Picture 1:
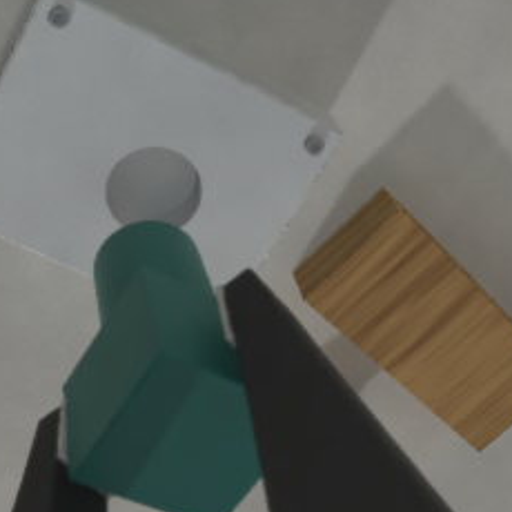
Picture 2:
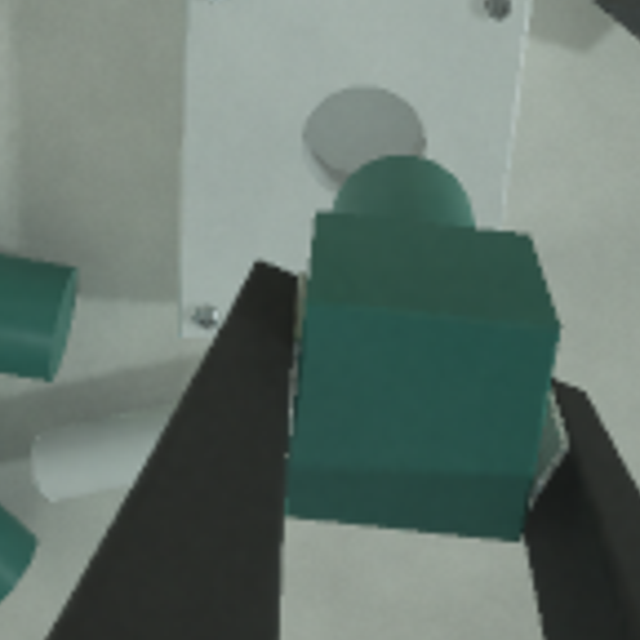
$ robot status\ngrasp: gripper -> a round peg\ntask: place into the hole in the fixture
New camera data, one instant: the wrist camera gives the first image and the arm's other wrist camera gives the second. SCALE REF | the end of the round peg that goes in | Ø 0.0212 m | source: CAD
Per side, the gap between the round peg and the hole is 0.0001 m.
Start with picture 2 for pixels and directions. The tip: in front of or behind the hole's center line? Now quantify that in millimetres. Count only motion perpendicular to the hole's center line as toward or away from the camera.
behind, 1.2 mm
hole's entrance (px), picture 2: (363, 144)
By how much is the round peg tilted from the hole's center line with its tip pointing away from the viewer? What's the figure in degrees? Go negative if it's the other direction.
+4
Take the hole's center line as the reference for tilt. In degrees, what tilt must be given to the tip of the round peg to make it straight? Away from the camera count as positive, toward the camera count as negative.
-4°
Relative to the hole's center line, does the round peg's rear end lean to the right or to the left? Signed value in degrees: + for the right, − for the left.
-1
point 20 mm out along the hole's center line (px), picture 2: (365, 195)
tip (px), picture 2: (401, 221)
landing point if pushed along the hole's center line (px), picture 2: (393, 148)
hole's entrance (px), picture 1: (153, 192)
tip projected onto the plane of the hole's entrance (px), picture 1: (140, 210)
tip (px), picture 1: (147, 269)
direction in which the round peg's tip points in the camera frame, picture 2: [0.02, -0.28, 0.96]
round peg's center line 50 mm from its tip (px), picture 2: (415, 407)
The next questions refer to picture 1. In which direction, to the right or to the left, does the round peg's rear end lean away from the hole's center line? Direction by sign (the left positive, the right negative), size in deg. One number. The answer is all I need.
-4
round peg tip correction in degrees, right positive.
4
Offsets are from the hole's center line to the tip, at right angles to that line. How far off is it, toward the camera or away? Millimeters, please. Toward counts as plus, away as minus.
-4.1 mm
